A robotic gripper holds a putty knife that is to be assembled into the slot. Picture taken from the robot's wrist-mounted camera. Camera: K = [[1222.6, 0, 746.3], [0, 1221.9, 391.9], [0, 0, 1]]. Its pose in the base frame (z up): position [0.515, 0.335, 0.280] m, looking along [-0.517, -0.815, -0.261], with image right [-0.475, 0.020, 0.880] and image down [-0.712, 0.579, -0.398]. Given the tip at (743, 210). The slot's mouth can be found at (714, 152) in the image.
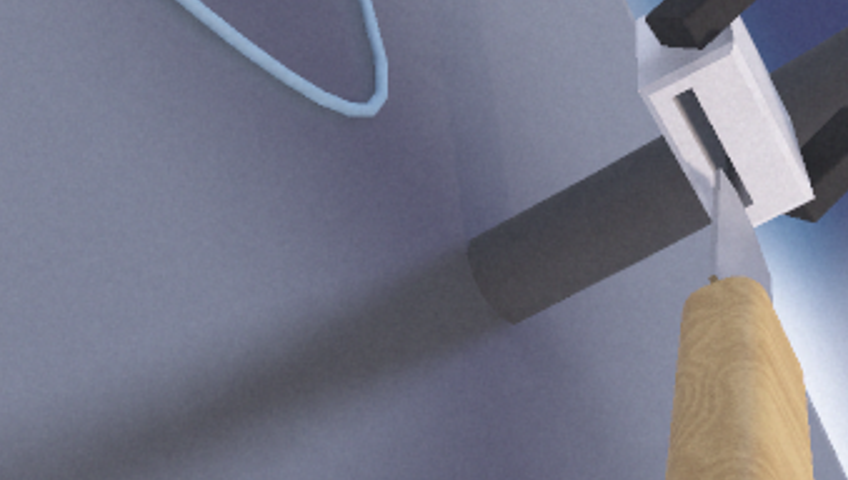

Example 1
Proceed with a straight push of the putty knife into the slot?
Not yet. Tilt the putty knife's back end 4° to the right and 5° away from the viewer, pivoting on its tip. Roll it 3° anticlockwise, as seen from its back end. Move the putty knife 4 mm to the left and 11 mm toward the viewer. Then slide it straight in.
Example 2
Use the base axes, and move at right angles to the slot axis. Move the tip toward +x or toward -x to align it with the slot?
+x
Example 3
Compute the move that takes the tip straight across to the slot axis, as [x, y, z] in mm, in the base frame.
[11.7, 0.0, 0.2]
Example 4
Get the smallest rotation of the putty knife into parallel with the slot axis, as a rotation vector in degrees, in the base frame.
[2, 0, 6]
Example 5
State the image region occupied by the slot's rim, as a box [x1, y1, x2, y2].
[671, 87, 754, 213]
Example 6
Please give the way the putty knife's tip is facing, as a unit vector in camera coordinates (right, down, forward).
[0.00, -0.49, 0.87]
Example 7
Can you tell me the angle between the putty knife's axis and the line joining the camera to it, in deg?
21°
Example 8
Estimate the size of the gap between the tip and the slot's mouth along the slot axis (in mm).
5 mm
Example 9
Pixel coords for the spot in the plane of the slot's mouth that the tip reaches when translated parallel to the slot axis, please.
(741, 199)
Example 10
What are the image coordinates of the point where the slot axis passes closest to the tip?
(715, 162)
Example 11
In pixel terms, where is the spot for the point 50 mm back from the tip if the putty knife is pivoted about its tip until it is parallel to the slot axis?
(767, 339)
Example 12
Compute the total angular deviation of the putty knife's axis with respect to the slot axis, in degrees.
6°
